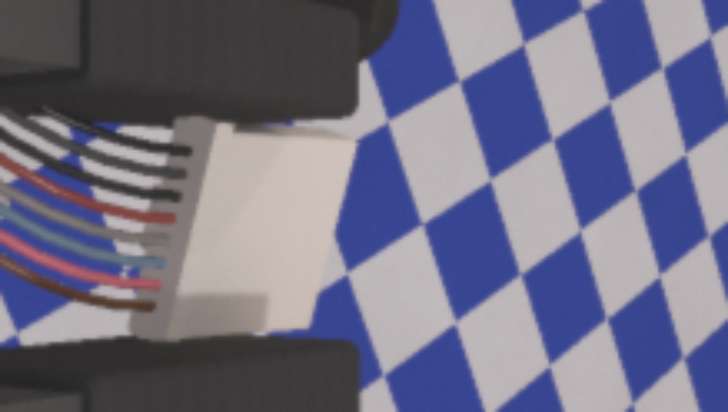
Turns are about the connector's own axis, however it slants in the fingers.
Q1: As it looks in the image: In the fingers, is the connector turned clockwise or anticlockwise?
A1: clockwise
